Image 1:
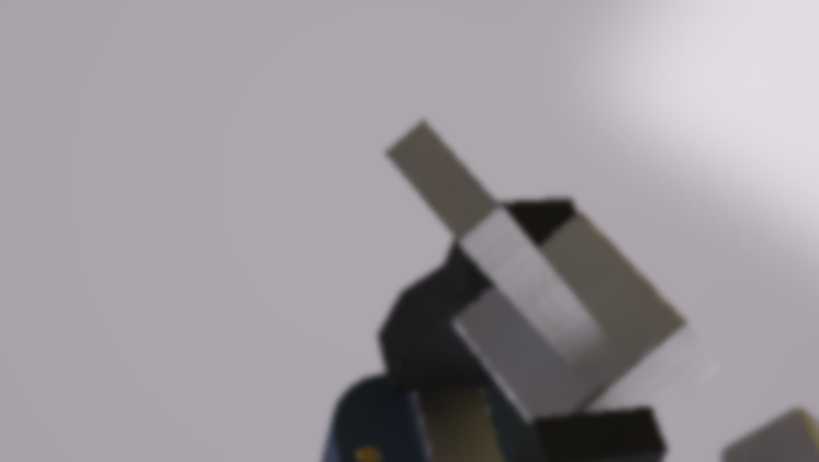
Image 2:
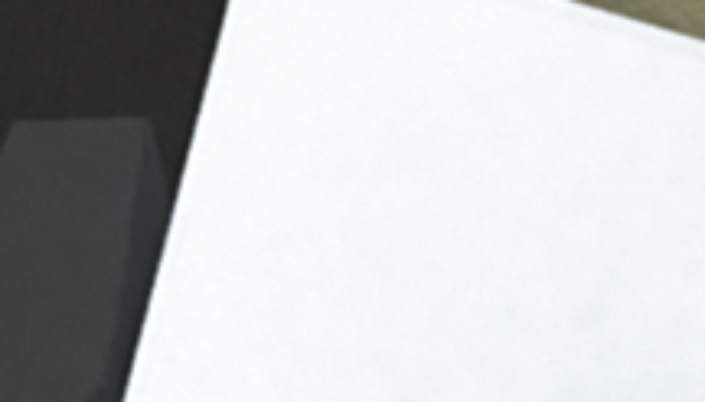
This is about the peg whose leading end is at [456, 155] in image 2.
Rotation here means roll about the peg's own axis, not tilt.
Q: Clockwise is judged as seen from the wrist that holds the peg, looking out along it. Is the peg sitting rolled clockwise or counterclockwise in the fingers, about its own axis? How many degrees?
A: Clockwise, 18 deg
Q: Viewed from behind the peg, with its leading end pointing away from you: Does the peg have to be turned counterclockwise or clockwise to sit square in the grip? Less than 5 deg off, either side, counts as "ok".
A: Counterclockwise
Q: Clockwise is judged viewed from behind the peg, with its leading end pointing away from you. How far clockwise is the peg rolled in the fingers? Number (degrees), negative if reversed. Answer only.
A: 18
